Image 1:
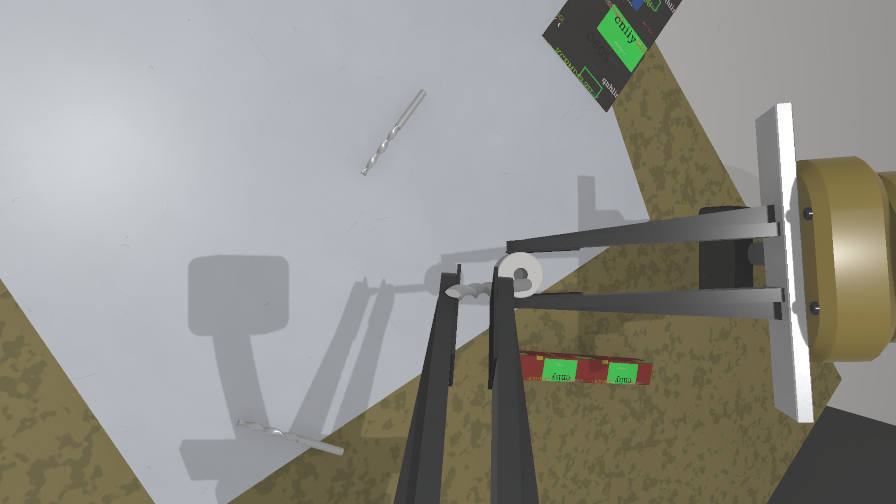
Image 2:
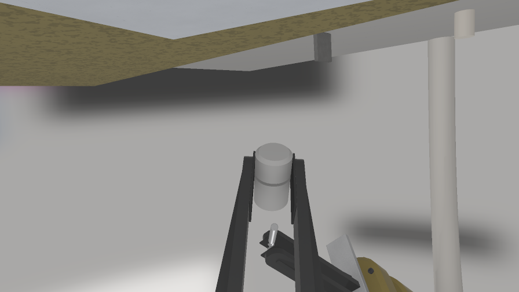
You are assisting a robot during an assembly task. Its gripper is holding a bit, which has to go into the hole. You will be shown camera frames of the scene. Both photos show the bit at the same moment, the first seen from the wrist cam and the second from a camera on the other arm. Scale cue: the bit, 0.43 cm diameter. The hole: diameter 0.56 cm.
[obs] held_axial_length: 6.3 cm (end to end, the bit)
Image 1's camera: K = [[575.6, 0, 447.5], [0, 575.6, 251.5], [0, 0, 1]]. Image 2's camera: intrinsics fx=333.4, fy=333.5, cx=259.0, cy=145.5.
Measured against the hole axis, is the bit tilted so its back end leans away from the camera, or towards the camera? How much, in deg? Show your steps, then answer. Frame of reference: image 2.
Leading end at [274, 226]
30 mm back along its center line: [271, 241]
If it were straight, that would be at [271, 259]
The difference has a component of 15.8 px away from the camera
At about 1.32 px/mm, that's 15.8 / 1.32 = 12.0 mm
Its back end leans asin(12.0 / 30) = 24° that way, so its leading end points towards the camera
Answer: 24 deg away
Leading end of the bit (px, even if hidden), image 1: [526, 284]
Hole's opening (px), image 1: [520, 274]
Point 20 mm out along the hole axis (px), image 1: [526, 275]
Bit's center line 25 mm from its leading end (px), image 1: [503, 287]
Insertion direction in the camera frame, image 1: [0.02, 0.03, 1.00]
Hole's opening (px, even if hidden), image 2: [270, 199]
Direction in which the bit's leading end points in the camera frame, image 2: [0.02, -0.52, -0.85]
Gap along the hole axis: 21.4 mm
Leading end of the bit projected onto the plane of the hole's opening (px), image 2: [276, 198]
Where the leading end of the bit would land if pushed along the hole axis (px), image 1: [520, 282]

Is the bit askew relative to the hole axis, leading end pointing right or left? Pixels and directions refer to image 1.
Right

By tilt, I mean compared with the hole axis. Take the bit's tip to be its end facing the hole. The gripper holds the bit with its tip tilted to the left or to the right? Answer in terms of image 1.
The tip is tilted to the right.
